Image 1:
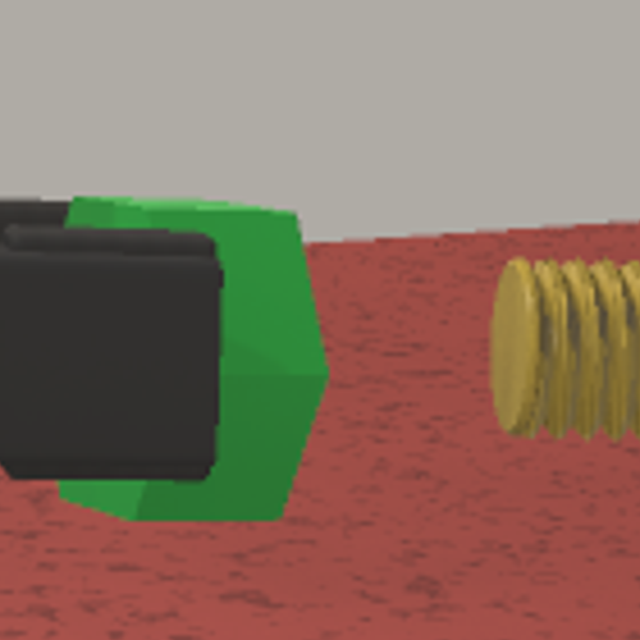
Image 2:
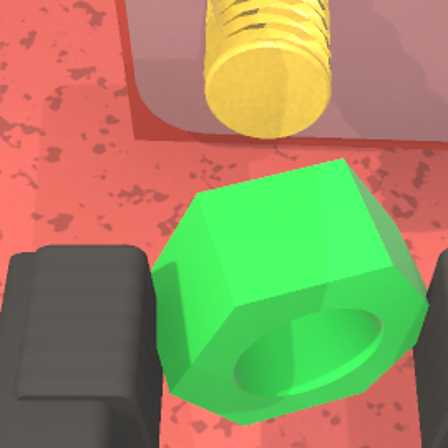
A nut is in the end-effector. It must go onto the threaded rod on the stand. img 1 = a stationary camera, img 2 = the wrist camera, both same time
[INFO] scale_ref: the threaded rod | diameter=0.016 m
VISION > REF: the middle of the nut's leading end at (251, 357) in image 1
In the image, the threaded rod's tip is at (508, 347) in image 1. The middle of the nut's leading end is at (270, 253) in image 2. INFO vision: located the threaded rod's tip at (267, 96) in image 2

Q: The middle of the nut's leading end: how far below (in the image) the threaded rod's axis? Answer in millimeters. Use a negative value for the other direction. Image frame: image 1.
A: 1
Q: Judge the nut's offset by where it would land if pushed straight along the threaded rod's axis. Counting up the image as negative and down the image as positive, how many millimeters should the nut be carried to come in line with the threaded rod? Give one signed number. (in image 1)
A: -1 mm
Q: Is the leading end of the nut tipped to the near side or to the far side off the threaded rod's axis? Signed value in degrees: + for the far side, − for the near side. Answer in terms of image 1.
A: 17
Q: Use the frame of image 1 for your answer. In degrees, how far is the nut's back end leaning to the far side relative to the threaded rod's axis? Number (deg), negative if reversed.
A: -17
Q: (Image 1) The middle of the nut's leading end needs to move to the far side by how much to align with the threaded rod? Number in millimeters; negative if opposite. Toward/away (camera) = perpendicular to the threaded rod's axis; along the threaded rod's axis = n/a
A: 0
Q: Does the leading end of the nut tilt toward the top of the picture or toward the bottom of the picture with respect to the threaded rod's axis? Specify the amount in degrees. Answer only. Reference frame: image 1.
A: 1° up
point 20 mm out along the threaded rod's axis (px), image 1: (278, 342)
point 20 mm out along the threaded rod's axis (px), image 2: (268, 229)
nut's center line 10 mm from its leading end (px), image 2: (298, 327)
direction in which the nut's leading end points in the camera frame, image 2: [-0.30, -0.85, 0.44]
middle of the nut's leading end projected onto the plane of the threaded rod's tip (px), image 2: (269, 104)
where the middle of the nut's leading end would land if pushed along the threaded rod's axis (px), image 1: (508, 363)
